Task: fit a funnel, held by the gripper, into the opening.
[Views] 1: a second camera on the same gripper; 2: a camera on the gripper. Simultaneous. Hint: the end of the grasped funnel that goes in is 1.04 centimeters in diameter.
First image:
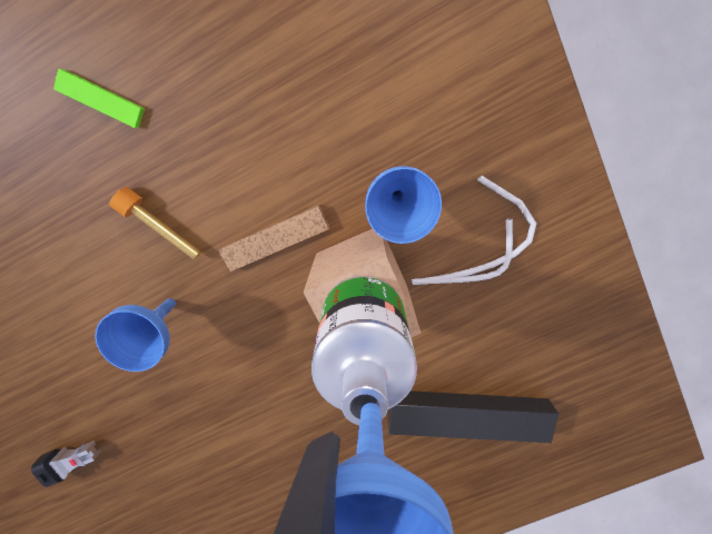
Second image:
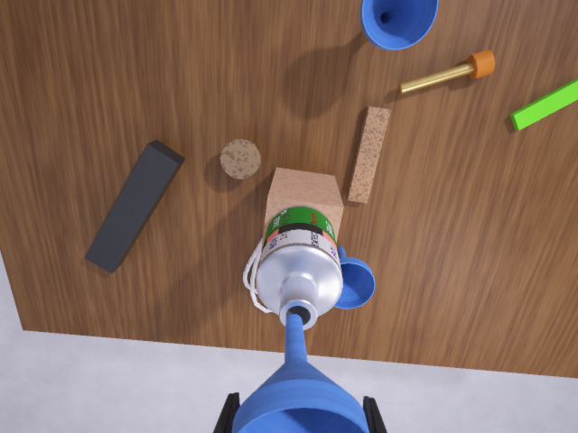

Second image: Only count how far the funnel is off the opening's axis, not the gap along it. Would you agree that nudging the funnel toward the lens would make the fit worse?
No
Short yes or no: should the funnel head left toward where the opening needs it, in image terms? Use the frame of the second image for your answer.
No
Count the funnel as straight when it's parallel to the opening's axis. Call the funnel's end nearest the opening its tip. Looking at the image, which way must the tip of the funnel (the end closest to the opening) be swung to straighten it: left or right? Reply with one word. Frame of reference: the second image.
right
